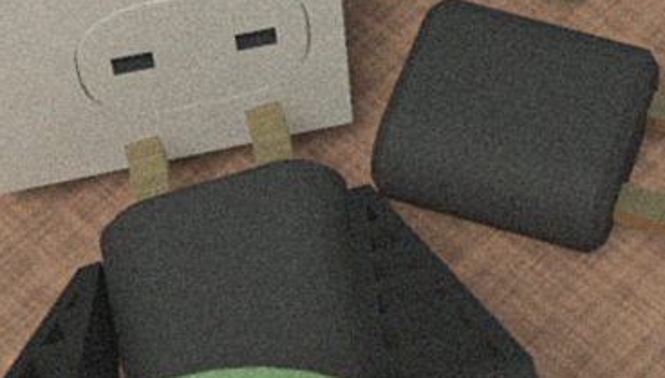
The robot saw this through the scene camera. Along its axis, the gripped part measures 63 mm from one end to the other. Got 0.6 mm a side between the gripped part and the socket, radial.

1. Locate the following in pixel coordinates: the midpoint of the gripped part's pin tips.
(204, 126)

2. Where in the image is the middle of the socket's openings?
(194, 51)

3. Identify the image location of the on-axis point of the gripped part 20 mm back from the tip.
(224, 220)

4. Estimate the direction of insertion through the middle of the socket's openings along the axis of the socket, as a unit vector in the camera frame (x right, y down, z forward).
[-0.26, -0.82, 0.50]

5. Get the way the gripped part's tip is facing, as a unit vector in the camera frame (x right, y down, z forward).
[-0.26, -0.82, 0.50]

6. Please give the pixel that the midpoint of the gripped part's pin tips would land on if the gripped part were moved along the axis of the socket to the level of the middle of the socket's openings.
(192, 74)

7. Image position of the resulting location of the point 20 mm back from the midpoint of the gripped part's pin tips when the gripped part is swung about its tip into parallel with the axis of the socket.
(224, 220)

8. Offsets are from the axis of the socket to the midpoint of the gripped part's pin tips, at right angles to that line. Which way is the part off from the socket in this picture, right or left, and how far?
Left, 1 mm

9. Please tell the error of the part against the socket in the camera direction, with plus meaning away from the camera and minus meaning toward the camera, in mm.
+7 mm

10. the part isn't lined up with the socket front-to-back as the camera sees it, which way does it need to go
forward, toward the camera

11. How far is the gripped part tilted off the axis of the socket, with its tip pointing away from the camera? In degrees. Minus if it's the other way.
0

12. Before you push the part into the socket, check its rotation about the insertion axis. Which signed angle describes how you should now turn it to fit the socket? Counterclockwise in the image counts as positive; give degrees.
-8°

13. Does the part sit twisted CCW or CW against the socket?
It sits twisted 8° CCW.
